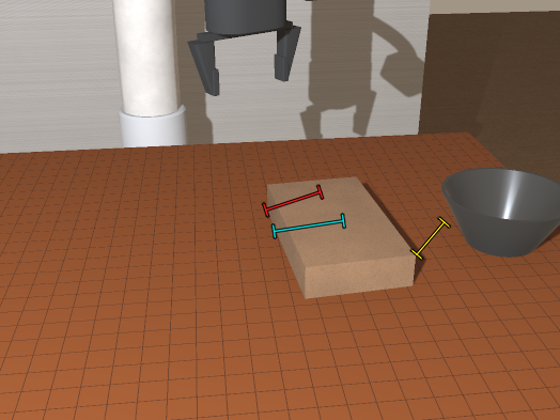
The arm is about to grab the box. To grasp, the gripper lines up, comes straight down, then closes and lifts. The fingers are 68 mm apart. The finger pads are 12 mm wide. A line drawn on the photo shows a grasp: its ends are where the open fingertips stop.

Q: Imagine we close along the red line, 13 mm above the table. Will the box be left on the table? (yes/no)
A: yes
